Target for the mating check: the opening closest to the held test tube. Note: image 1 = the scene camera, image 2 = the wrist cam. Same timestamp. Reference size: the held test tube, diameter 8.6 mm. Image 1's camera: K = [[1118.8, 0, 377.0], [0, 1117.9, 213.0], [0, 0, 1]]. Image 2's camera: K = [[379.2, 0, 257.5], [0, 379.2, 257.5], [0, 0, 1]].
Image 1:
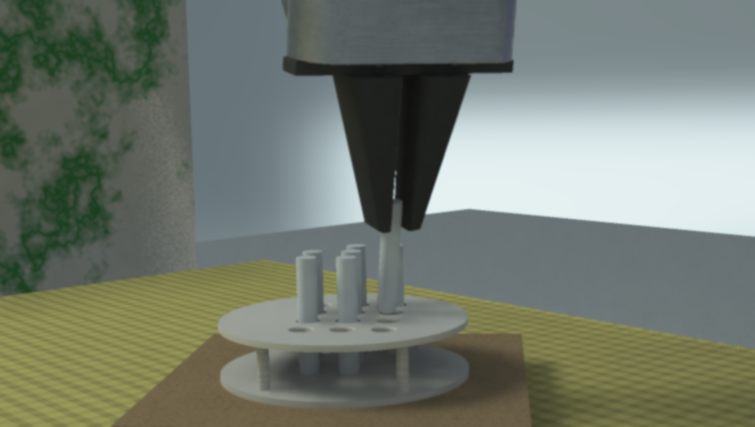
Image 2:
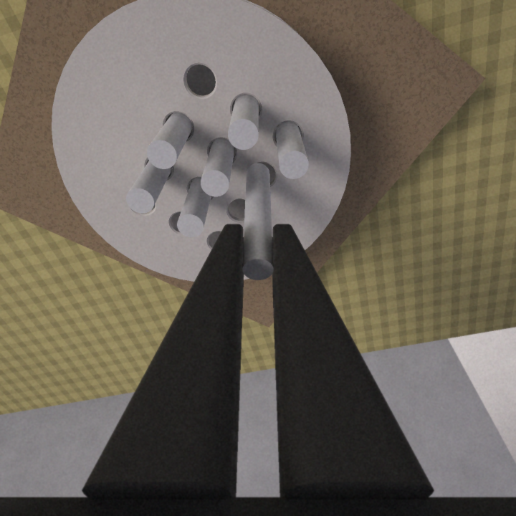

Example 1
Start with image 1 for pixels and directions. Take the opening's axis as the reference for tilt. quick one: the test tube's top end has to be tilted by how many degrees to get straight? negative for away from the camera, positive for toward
-9°

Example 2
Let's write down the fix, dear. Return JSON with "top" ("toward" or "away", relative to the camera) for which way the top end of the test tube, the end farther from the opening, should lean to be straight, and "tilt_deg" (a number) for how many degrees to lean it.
{"top": "away", "tilt_deg": 9}

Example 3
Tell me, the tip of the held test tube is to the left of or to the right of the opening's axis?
left

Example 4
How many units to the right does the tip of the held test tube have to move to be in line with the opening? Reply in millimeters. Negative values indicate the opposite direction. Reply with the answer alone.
+2

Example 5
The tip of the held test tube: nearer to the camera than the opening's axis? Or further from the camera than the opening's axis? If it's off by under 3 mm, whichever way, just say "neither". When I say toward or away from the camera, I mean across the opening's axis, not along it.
neither

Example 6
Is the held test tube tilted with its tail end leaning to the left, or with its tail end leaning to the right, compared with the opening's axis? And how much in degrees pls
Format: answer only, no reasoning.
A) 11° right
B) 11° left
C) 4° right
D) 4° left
C

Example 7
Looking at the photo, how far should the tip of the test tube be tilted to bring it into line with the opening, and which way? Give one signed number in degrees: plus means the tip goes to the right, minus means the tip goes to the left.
4°

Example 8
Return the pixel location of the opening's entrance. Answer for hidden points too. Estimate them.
(391, 312)

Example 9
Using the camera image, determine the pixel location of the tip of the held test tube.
(386, 310)

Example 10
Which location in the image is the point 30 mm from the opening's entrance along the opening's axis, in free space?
(390, 244)

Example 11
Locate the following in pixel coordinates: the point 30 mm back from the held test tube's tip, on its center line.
(390, 245)

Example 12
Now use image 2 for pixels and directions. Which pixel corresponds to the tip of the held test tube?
(258, 172)

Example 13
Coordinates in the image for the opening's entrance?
(262, 175)

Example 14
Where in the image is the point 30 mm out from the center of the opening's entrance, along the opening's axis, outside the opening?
(263, 214)

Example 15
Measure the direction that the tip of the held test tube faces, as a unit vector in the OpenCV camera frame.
[0.00, -0.70, 0.71]

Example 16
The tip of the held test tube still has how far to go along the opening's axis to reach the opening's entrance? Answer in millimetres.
1 mm

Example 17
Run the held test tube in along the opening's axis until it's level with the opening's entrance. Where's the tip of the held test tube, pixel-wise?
(258, 171)

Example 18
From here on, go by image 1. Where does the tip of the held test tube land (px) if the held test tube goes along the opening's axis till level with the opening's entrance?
(386, 312)

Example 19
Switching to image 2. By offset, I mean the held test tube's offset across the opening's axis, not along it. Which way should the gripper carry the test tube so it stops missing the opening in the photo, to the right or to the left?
It should carry it to the right.

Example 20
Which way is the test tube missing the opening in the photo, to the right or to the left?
It's missing it to the left.
